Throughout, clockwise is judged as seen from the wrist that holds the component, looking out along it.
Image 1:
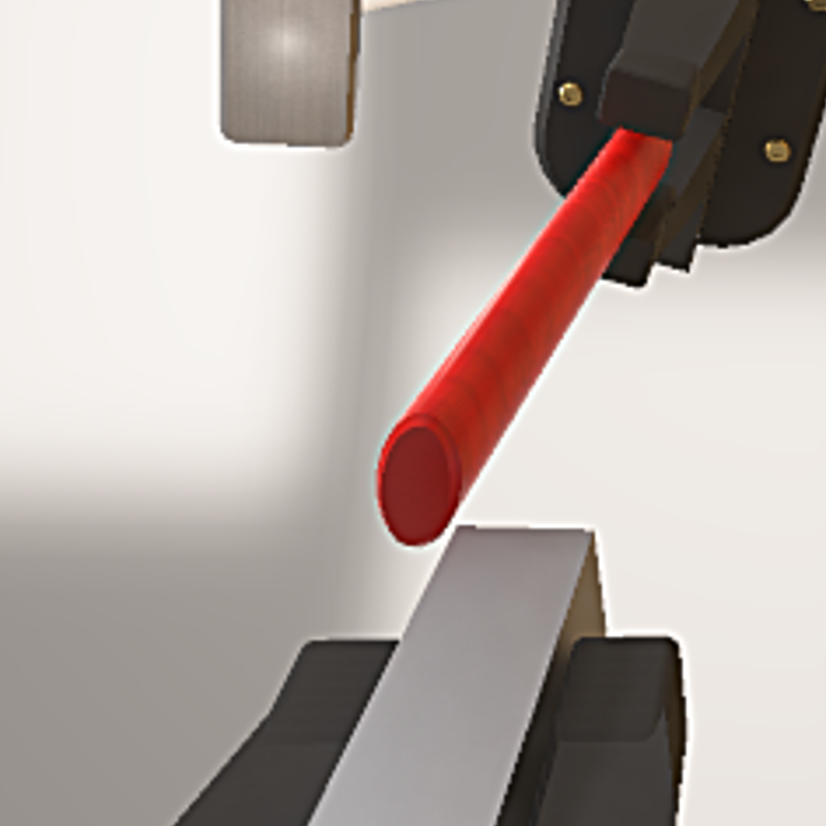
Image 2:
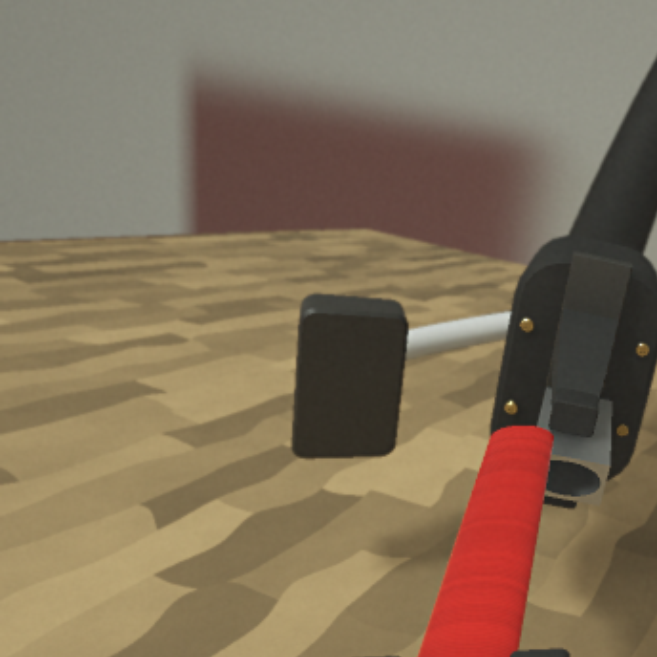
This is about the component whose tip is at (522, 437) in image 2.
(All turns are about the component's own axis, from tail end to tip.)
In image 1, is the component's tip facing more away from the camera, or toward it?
toward
